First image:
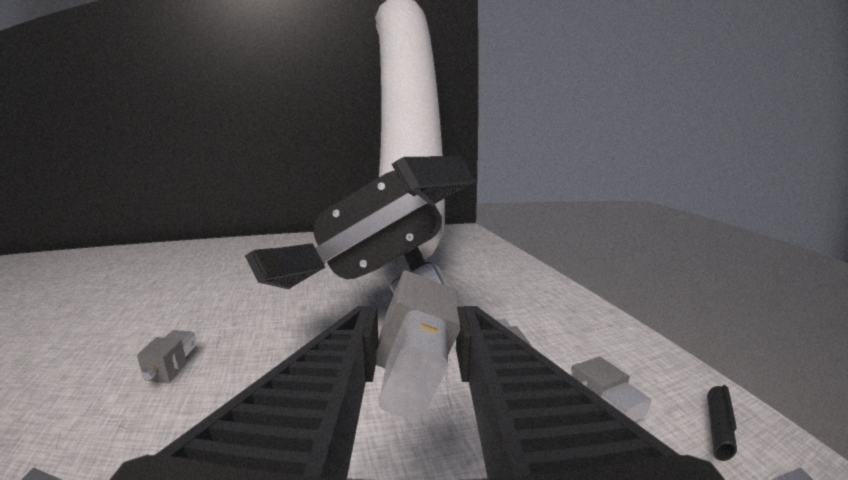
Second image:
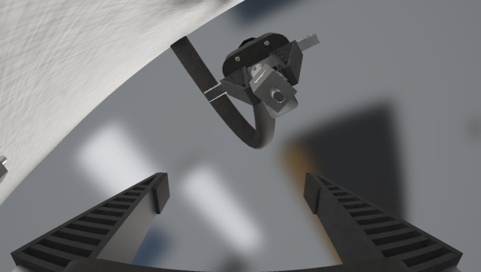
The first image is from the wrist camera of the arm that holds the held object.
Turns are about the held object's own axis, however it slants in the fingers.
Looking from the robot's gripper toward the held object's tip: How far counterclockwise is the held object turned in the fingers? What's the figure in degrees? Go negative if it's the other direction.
-21
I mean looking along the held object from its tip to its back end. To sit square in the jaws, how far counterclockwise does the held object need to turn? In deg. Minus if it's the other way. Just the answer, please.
-21
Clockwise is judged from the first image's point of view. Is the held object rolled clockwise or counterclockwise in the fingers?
clockwise
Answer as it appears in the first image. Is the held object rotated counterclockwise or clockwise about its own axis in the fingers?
clockwise
